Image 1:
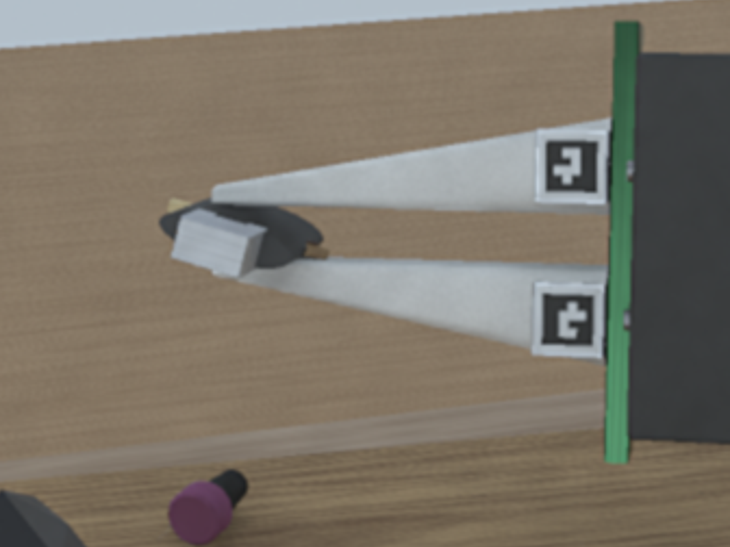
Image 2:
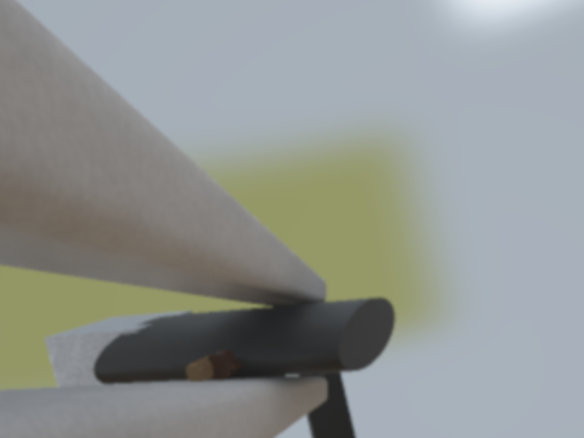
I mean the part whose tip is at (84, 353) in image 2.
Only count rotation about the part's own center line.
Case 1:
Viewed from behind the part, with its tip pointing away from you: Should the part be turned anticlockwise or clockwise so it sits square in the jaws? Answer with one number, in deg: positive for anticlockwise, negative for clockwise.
-15
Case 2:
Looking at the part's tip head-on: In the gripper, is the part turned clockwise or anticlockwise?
clockwise
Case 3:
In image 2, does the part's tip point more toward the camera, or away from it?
away
